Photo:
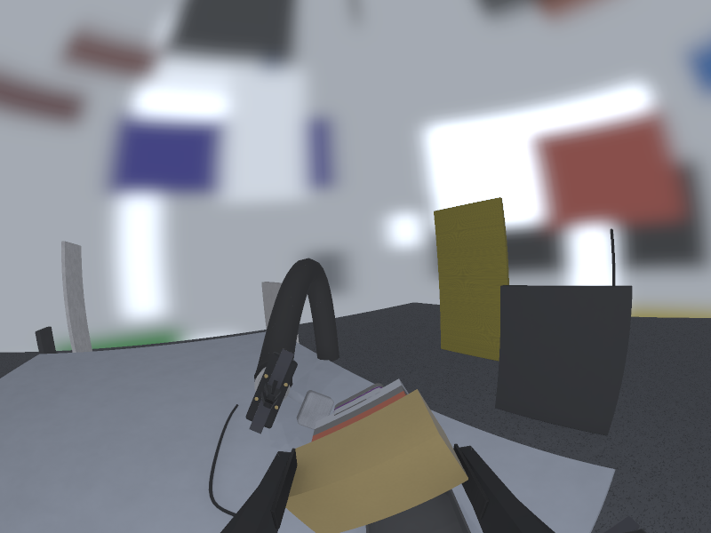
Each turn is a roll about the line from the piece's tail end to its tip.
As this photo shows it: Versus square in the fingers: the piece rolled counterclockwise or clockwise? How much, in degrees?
31° counterclockwise
